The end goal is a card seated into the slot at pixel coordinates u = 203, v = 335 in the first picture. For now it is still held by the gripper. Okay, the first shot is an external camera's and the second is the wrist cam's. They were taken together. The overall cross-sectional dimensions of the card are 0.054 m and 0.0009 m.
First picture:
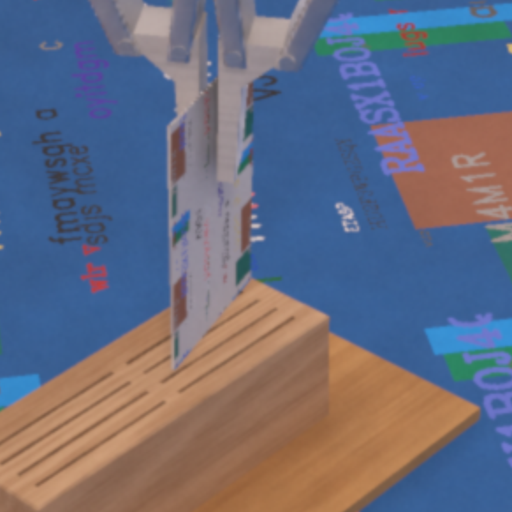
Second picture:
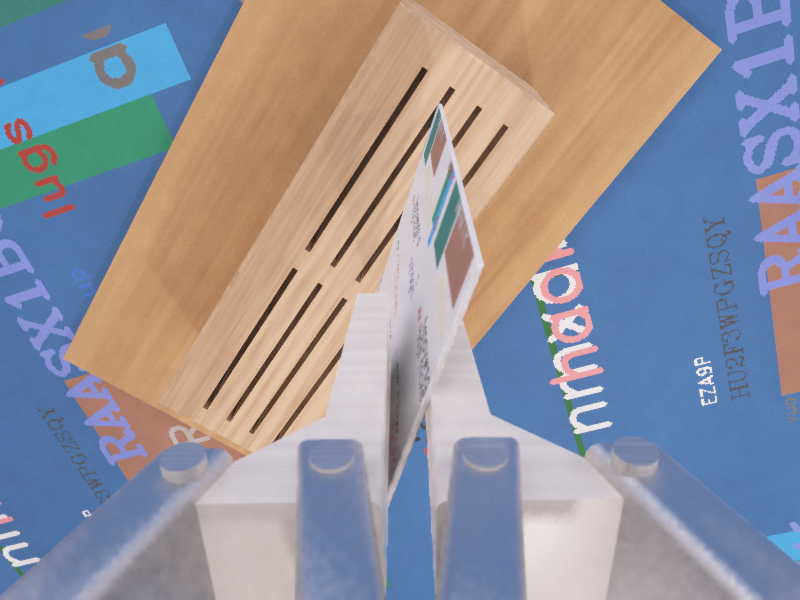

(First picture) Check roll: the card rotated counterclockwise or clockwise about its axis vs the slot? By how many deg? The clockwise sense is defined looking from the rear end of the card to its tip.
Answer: Counterclockwise, 17°
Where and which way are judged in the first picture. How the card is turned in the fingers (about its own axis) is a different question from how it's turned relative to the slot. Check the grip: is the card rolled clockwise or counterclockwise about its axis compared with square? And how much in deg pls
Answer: Clockwise, 18°
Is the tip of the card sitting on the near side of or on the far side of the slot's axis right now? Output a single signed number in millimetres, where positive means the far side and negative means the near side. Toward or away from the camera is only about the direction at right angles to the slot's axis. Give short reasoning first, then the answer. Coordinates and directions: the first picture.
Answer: The first picture: tip at (212, 324), slot at (203, 335)
The second picture: tip at (404, 213), slot at (388, 182)
Let g be the gap along the axis, d the offset away from the first picture's camera, and s the offset to the right in the first picture
s ≈ 3.1 mm
In the first picture it looks 3.5 mm out along the axis: 0.82 g + 0.57 d = 3.5
In the second picture it looks 6.2 mm out along the axis: 0.29 g - 0.88 d - 0.39 s = 6.2
Solving: g = 8.2 mm, d = -5.7 mm
So: -5.7
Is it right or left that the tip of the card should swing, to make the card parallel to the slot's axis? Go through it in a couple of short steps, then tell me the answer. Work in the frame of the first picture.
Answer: Tip at (212, 324)
50 mm back along its center line: (212, 189)
If it were straight, that would be at (205, 186)
The difference has a component of 6.4 px right
At about 3.31 px/mm, that's 6.4 / 3.31 = 1.9 mm
Its rear end leans asin(1.9 / 50) = 2° that way, so its tip points left
So: Right
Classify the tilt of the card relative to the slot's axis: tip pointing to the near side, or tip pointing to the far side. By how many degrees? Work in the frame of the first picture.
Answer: Far side, 2°
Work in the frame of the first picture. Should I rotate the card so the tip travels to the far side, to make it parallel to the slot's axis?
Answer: No
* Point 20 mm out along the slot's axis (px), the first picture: (200, 283)
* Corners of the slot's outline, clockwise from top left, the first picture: (143, 371), (256, 299), (259, 301), (147, 373)
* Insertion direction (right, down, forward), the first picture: [0.00, 0.74, 0.67]
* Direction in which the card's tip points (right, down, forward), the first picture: [-0.04, 0.71, 0.70]
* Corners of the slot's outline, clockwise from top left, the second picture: (448, 89), (453, 92), (336, 265), (331, 262)
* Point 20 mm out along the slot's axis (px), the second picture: (383, 208)
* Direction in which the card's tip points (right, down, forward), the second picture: [0.00, -0.46, 0.89]
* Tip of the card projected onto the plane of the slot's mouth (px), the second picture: (405, 202)
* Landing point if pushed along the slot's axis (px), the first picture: (213, 345)
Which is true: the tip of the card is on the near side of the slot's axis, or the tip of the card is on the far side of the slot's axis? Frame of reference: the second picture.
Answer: Far side
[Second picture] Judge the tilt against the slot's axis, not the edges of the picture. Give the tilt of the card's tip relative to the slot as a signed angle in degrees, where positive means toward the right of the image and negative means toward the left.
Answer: -3°
